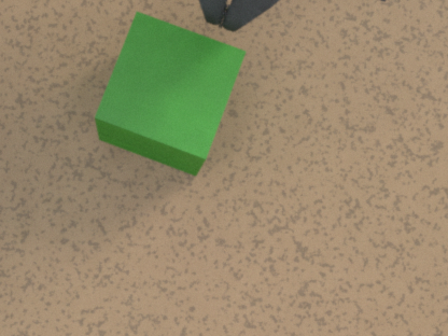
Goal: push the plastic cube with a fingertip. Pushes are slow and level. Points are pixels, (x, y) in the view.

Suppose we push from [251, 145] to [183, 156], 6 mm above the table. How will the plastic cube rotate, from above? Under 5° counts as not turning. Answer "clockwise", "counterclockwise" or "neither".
clockwise
